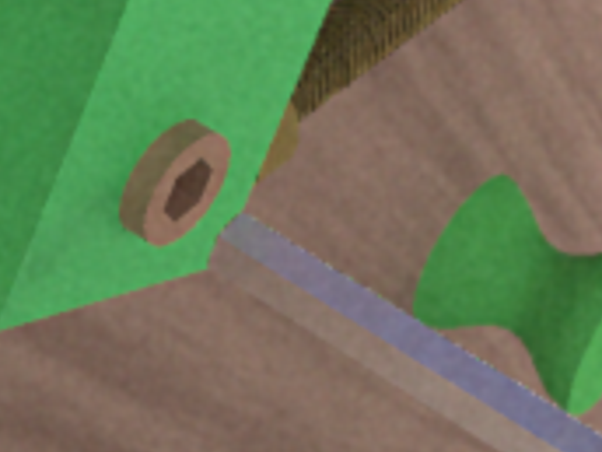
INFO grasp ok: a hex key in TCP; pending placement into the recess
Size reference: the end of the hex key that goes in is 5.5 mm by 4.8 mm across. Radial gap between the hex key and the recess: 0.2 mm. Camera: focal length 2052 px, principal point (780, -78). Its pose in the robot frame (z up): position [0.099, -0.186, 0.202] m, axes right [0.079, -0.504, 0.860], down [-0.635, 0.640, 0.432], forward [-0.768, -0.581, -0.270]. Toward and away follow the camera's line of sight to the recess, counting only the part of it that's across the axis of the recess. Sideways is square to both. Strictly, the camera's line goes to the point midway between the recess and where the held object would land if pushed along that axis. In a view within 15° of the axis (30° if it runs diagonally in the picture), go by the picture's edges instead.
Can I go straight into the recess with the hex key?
Not yet. Tilt the hex key's back end 4° towards the camera, pivoting on its leading end. Twist it 9° clockwise, as seen from its back end. Shift the hex key 1.7 mm up in the image and 4.1 mm away from the camera. Then guide it straight in.
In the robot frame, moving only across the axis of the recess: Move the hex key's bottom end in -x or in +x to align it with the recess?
-x
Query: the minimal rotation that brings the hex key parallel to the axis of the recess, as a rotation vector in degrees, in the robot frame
[-1, 4, 0]
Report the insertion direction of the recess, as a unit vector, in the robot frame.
[0.00, 0.00, -1.00]
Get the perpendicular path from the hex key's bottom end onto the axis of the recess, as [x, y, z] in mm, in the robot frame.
[-3.2, -3.1, 0.0]
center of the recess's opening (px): (188, 190)
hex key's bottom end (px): (227, 239)
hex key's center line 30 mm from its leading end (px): (549, 441)
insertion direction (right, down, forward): [-0.86, -0.43, 0.27]
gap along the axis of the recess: 7.1 mm
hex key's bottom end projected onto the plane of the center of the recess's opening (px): (156, 196)
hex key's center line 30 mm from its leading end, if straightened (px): (547, 432)
